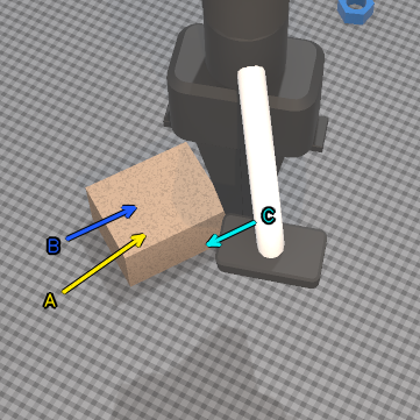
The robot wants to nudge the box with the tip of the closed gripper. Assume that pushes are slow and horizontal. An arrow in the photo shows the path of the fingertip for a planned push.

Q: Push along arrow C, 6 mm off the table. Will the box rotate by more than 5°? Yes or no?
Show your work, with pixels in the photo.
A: The push goes from (254, 222) to (208, 244).
In the photo, it goes mostly left.
The center of mass is at (158, 213). Projected to the push's height, it's at (159, 224).
The push's line passes below the center of mass.
Pushing left, below the center of mass, turns it clockwise.
Answer: Yes
